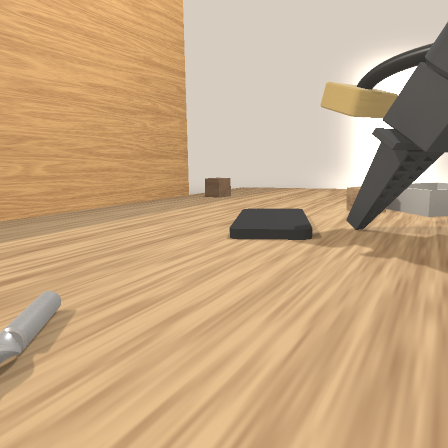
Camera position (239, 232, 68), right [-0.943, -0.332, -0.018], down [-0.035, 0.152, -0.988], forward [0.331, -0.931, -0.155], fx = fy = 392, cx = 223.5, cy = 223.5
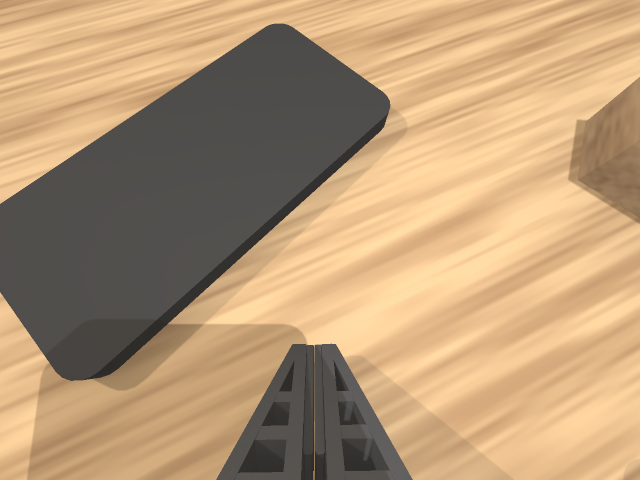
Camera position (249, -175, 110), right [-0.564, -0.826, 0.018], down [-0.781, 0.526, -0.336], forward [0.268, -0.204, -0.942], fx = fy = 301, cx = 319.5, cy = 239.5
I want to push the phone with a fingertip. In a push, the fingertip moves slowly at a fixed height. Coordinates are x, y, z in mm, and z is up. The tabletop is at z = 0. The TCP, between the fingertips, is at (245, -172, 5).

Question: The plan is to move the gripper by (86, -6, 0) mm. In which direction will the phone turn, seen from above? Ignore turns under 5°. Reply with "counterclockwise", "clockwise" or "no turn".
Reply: no turn

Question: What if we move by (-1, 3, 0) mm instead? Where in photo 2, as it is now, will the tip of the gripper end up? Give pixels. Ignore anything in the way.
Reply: (308, 370)

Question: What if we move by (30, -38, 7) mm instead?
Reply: (354, 223)

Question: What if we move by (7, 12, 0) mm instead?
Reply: (271, 366)

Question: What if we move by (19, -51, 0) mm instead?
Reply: (400, 234)
